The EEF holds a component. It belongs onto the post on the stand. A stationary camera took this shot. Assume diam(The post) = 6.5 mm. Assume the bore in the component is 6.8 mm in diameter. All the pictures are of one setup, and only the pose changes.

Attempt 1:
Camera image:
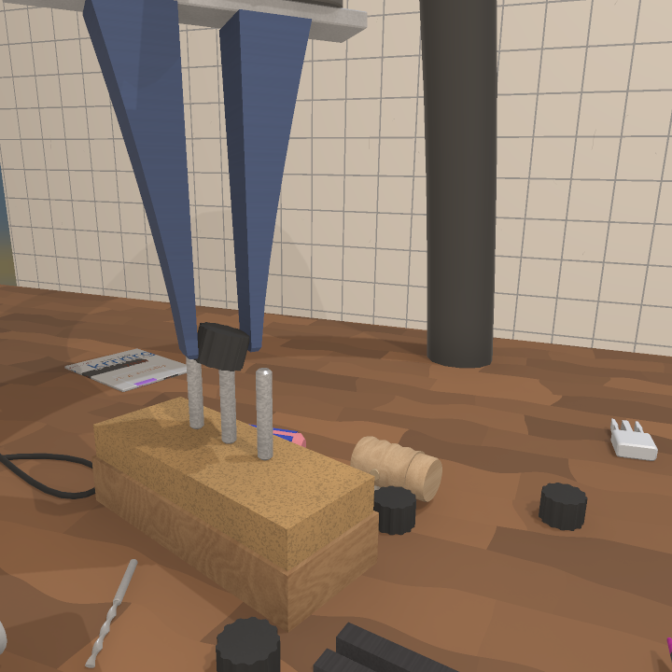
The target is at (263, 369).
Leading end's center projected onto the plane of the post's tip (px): (217, 373)

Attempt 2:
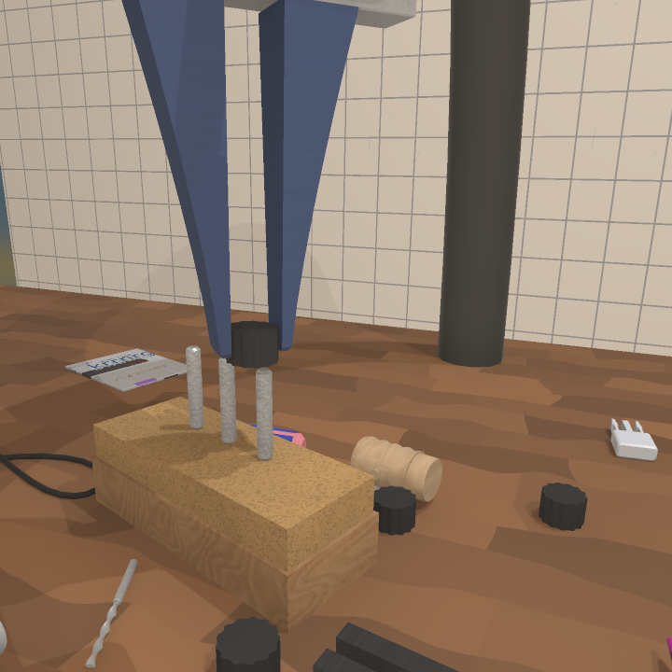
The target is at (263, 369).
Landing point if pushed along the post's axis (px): (252, 375)

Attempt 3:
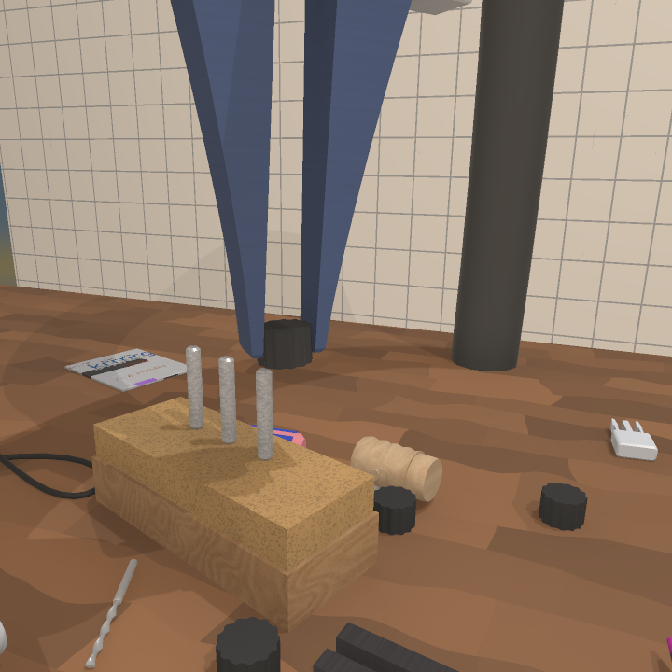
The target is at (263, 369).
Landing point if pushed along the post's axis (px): (285, 385)

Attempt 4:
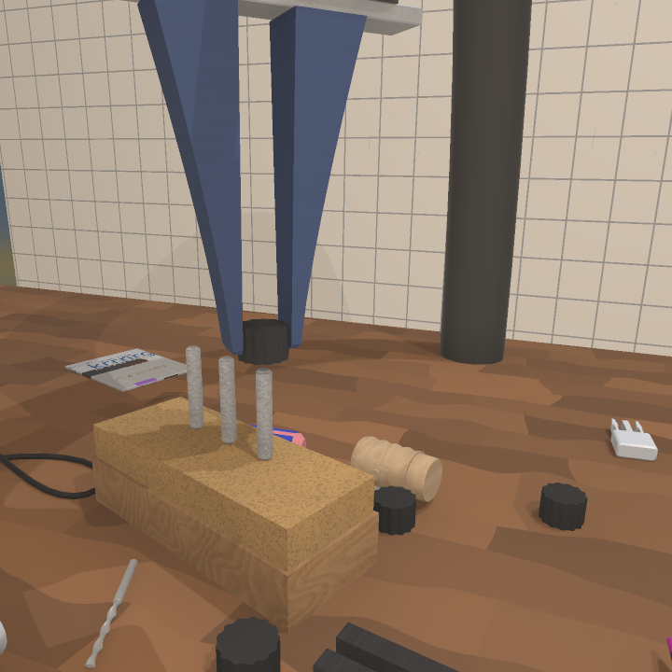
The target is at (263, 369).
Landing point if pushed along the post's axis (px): (263, 369)
